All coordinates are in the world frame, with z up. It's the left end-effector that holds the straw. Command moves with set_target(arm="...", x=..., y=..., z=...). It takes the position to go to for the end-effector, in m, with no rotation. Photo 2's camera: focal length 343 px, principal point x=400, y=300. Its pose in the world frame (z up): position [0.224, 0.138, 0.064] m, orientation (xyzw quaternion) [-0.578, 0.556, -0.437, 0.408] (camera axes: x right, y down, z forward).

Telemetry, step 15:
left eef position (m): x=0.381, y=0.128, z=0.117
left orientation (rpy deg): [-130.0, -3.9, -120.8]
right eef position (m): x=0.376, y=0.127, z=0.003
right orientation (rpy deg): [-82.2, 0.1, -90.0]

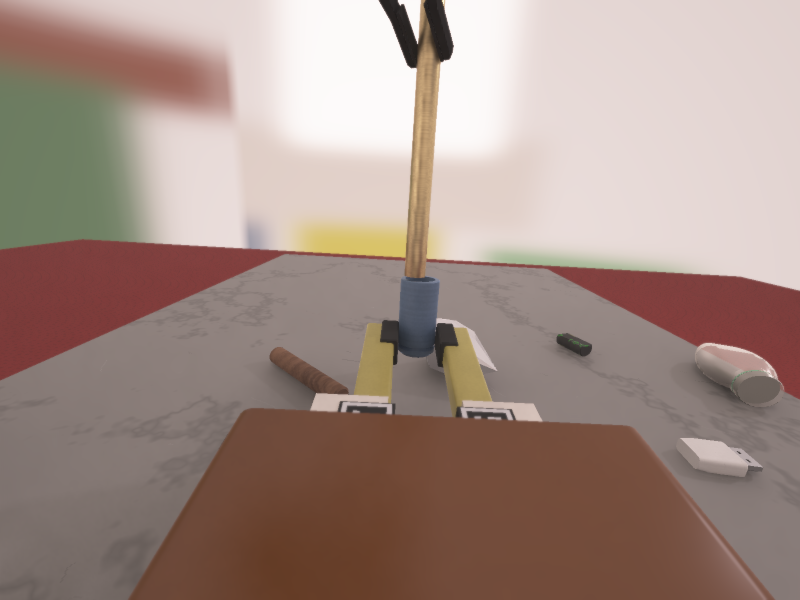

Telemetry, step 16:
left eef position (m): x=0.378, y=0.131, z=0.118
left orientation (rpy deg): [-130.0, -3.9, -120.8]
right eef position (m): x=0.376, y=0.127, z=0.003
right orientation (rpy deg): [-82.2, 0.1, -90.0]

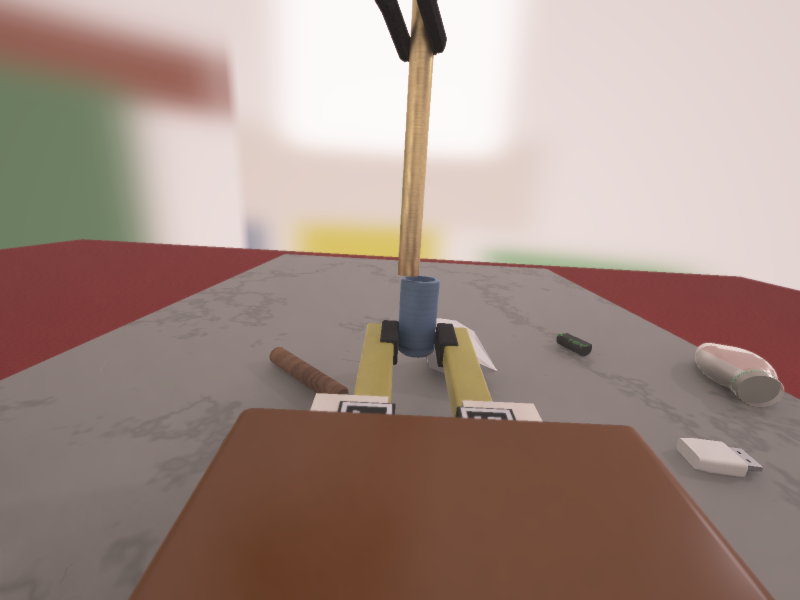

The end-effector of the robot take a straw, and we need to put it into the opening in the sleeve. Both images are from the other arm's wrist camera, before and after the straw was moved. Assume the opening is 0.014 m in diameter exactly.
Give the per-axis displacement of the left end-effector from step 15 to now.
x=-0.003, y=0.003, z=0.001
